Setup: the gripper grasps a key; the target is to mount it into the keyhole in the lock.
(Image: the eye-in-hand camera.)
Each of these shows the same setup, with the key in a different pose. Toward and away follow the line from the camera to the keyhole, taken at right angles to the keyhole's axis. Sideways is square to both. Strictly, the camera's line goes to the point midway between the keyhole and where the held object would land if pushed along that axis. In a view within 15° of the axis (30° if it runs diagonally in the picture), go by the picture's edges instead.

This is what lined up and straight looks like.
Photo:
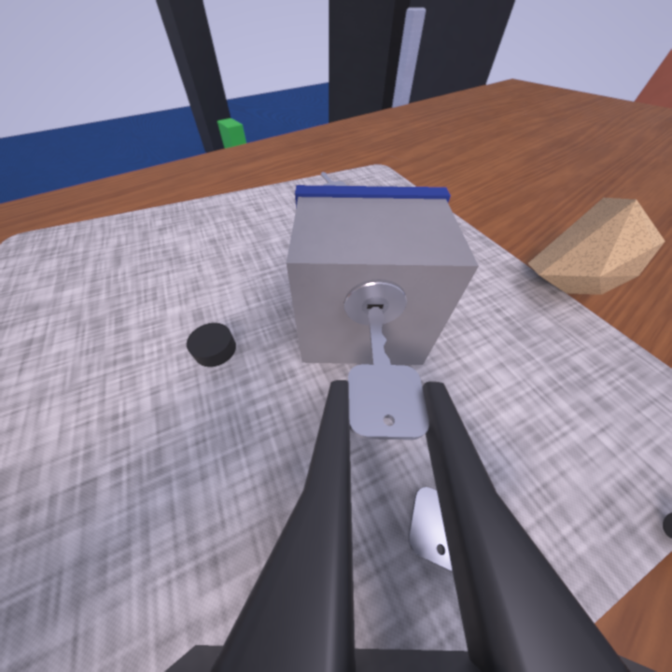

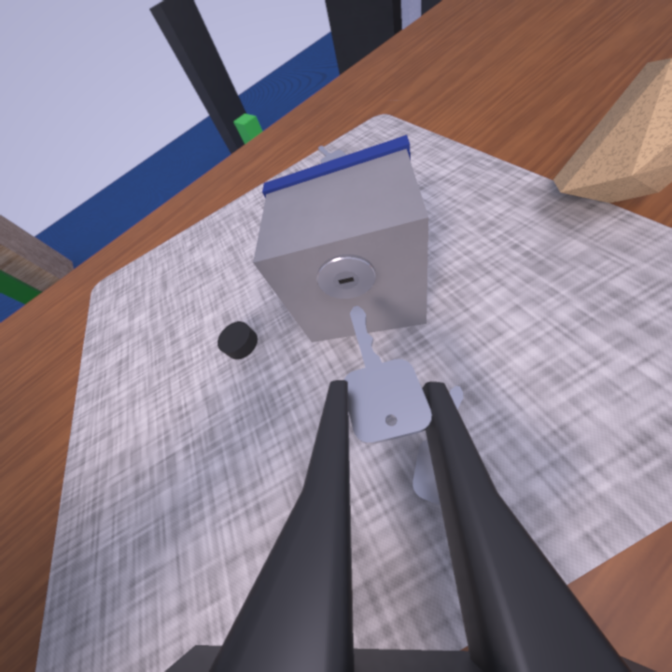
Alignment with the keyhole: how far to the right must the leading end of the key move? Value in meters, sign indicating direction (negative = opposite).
-0.0038
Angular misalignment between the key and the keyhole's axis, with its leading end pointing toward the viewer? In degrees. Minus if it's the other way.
-3
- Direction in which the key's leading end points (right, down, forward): [-0.18, -0.81, 0.56]

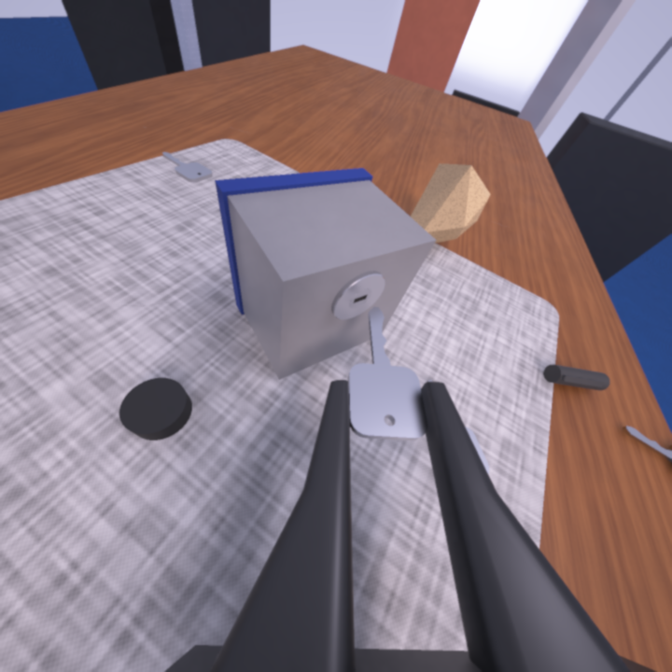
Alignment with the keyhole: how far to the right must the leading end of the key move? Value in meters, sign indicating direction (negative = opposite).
-0.0026
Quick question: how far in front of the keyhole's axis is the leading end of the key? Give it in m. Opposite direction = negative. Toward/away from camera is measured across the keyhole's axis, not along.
-0.0025
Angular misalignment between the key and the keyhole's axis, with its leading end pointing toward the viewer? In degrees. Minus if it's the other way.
-23
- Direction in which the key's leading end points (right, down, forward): [0.02, -0.81, 0.59]

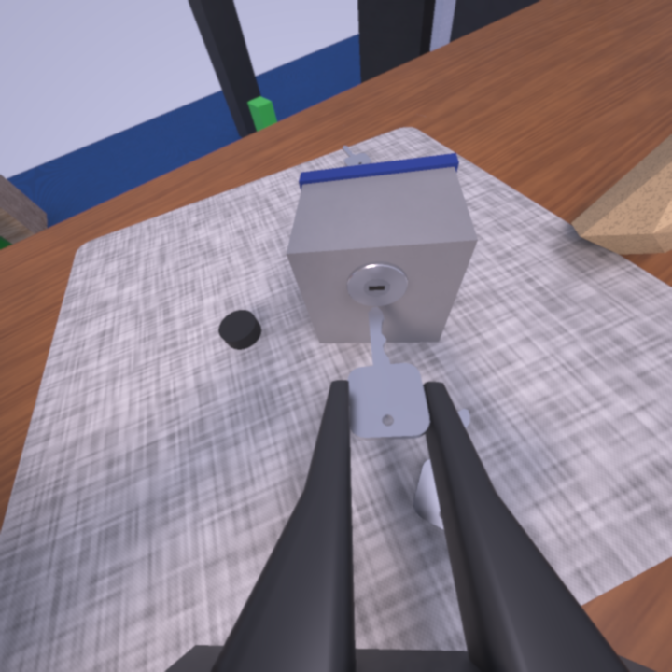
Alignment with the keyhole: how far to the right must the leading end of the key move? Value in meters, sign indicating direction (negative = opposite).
0.0008
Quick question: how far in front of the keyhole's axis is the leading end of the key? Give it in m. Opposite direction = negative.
-0.0017
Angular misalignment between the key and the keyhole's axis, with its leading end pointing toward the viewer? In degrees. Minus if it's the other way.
-5
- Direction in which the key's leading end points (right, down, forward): [0.02, -0.81, 0.59]

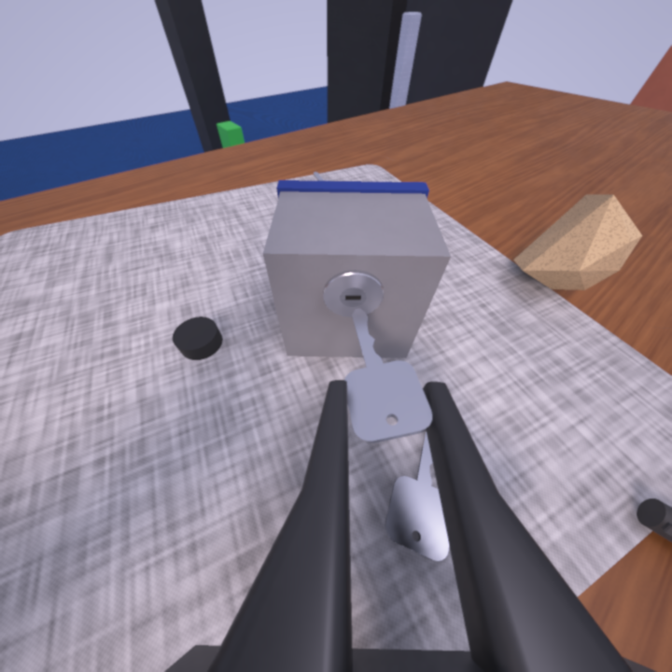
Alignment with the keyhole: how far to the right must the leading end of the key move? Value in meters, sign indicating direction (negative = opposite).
-0.0019
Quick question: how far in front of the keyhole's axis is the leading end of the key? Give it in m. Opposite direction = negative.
-0.0017
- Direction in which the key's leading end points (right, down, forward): [-0.16, -0.79, 0.60]
